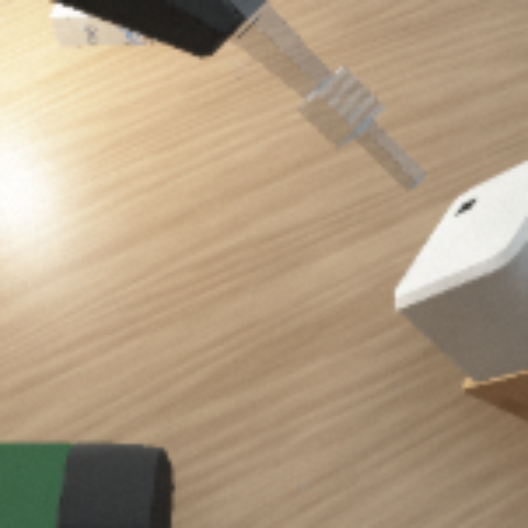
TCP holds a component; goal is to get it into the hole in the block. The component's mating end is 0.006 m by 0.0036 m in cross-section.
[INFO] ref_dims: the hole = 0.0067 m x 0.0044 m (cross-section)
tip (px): (416, 182)
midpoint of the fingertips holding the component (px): (247, 19)
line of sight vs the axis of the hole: 75°
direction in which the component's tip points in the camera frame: [0.70, 0.61, 0.37]
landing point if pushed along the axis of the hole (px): (456, 221)
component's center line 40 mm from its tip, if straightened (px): (269, 44)
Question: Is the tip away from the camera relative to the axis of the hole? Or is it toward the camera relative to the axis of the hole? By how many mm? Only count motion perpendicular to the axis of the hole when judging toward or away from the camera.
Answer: Can't tell exactly from this view: somewhere between 8 mm toward and 3 mm away. A closer look or another angle would help.
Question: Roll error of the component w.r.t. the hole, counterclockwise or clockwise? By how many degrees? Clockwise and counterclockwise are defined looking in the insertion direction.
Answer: Unclear from this view: probably between 20° clockwise and 36° counterclockwise. A closer look or another angle would help.
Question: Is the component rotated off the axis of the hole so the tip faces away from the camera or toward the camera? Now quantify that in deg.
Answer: toward, 1°
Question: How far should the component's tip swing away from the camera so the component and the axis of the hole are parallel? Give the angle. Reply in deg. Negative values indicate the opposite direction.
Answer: 1
